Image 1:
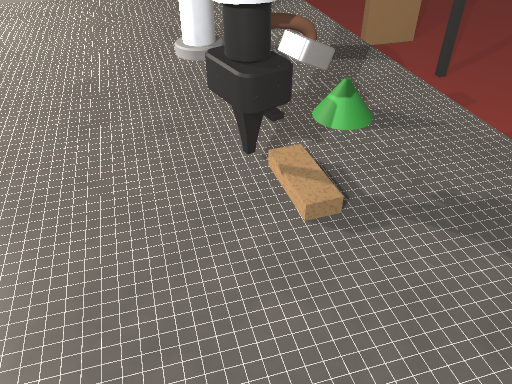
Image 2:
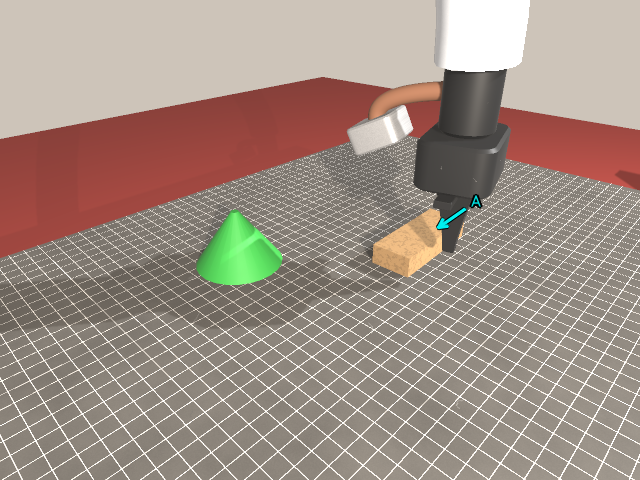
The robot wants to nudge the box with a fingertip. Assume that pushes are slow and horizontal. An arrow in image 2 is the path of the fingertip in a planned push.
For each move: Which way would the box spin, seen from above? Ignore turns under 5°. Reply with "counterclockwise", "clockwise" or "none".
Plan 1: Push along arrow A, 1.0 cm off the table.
none
